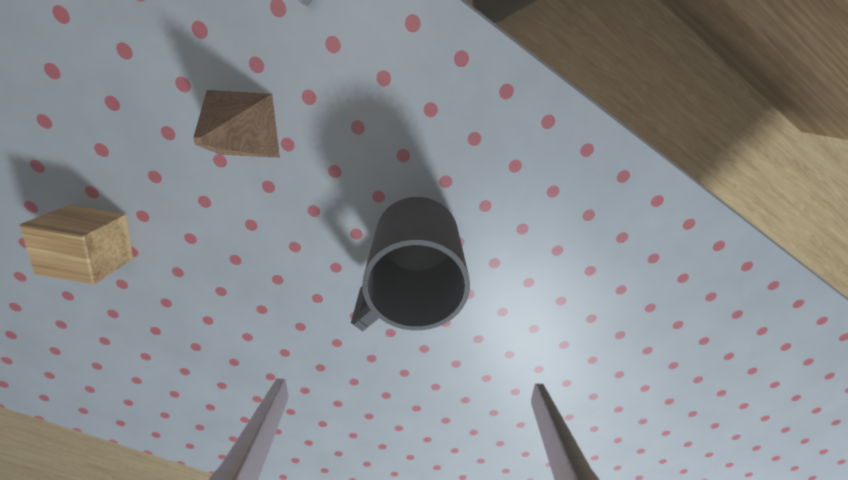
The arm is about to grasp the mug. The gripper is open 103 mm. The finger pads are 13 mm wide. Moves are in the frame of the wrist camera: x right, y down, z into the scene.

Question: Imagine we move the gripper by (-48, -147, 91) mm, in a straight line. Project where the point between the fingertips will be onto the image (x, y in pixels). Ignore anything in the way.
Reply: (345, 116)

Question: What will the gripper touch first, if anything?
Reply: Nothing

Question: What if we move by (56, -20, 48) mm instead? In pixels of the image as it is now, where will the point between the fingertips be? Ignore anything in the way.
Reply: (515, 316)

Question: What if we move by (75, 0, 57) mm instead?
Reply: (543, 348)
